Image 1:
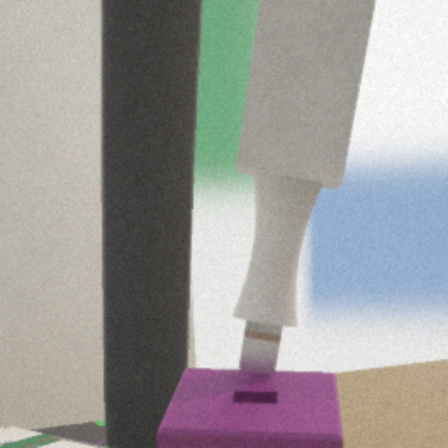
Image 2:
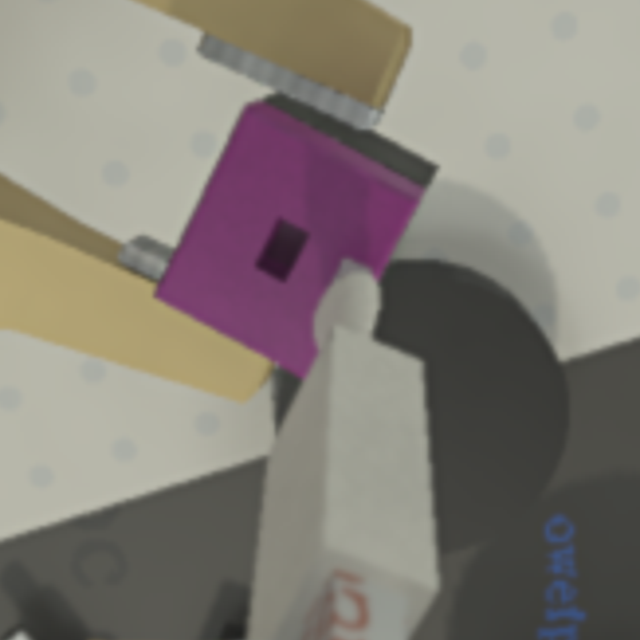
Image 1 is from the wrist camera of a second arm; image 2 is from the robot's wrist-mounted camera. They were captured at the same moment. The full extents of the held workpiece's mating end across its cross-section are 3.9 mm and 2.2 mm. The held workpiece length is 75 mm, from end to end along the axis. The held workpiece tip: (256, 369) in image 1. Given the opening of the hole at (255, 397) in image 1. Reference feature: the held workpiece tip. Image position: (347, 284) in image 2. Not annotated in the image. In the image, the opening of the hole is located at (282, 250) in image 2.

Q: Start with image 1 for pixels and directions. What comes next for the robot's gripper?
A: Tilt the held workpiece's tail end 9° left and 11° towards the camera, pivoting on its tip. Shift the held workpiece 6 mm towards the camera. Then slide it straight in.
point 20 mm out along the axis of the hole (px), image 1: (256, 185)
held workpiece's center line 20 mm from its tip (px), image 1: (289, 174)
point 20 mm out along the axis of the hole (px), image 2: (228, 304)
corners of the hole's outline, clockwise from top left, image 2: (278, 216), (311, 233), (285, 284), (253, 266)
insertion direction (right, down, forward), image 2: [0.14, -0.29, 0.95]
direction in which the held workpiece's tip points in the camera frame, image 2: [0.02, -0.49, 0.87]
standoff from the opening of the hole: 1 mm
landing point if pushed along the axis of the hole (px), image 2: (348, 283)
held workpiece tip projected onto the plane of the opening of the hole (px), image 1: (256, 375)

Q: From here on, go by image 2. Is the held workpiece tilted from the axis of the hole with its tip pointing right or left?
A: left

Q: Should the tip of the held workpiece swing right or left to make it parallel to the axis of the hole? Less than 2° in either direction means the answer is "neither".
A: right
